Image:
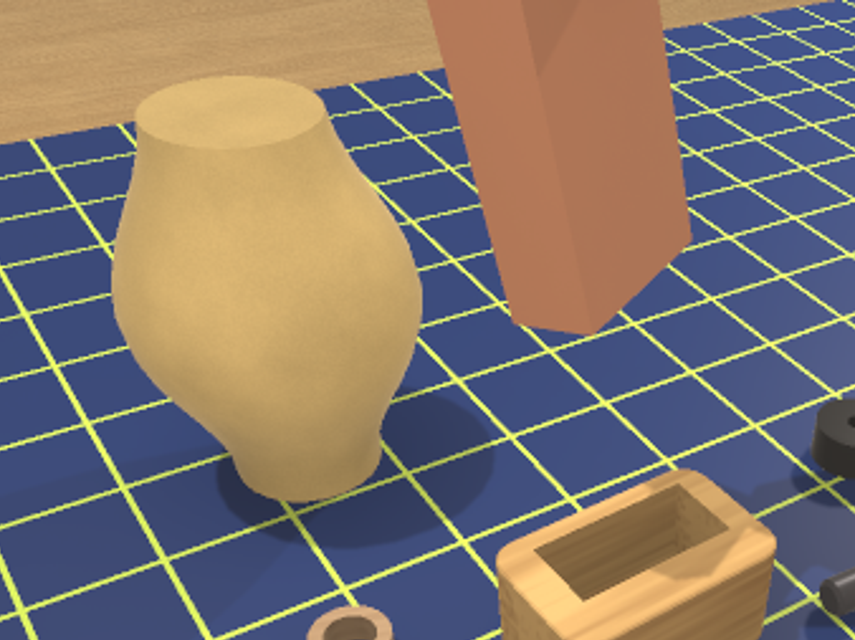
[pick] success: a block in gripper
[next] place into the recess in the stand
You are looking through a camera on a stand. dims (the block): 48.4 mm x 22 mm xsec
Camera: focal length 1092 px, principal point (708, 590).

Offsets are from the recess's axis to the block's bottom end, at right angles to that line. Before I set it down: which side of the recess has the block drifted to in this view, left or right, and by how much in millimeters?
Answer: Left, 9 millimeters
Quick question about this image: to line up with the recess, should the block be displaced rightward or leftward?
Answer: It should be displaced rightward.
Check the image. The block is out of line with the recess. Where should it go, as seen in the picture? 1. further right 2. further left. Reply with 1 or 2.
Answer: 1
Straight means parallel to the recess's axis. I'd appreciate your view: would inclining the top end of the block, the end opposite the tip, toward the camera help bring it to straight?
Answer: Yes
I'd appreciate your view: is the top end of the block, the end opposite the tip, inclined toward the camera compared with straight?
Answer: No
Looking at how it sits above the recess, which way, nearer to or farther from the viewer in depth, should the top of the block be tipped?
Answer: Toward the viewer
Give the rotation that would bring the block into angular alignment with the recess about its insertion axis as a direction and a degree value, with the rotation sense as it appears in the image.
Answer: clockwise 24 deg
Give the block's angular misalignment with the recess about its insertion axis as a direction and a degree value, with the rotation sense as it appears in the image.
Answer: anticlockwise 24 deg
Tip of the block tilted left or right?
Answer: Right
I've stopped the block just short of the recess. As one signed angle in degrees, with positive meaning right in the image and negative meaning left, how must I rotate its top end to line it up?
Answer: 11°
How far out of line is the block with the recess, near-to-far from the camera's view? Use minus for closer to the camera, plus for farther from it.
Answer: +14 mm
